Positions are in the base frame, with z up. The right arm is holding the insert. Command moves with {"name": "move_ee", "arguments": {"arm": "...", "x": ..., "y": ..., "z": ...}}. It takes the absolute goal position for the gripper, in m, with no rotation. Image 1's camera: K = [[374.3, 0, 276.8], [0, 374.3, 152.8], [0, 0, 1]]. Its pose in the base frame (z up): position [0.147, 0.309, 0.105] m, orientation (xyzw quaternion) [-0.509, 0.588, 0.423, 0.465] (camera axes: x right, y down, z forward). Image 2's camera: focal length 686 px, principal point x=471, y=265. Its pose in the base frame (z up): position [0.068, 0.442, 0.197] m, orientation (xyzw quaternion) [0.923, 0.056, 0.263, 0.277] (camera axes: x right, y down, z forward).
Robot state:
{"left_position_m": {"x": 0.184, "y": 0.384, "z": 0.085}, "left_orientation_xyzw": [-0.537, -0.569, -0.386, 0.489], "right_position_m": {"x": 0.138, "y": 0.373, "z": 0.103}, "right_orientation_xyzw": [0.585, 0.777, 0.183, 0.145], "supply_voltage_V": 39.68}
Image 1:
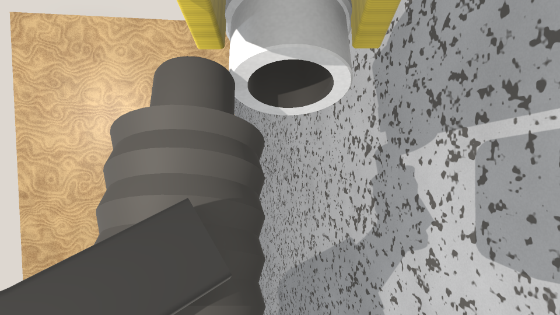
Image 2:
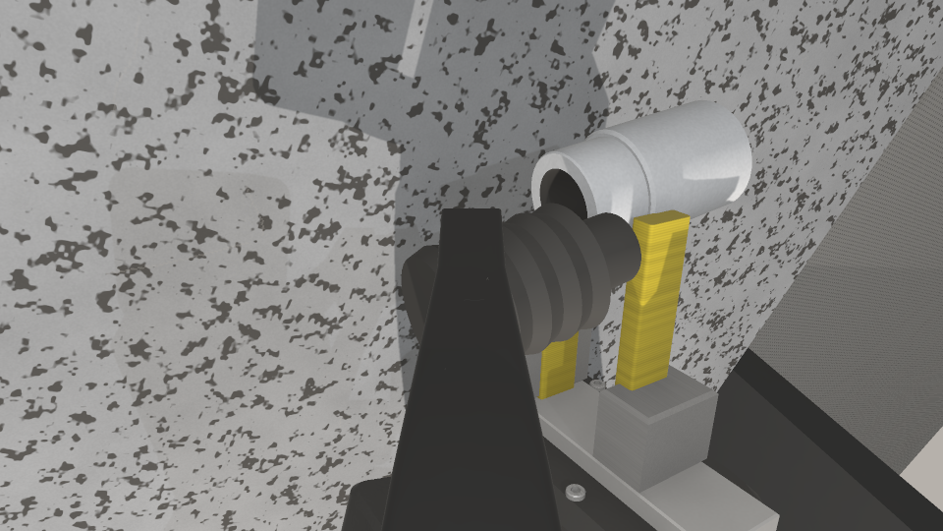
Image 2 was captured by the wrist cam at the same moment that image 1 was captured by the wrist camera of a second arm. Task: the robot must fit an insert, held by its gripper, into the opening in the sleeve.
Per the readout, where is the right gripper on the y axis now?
0.373

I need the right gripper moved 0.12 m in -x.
{"name": "move_ee", "arguments": {"arm": "right", "x": 0.018, "y": 0.373, "z": 0.103}}

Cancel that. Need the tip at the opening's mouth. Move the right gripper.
{"name": "move_ee", "arguments": {"arm": "right", "x": 0.137, "y": 0.373, "z": 0.084}}
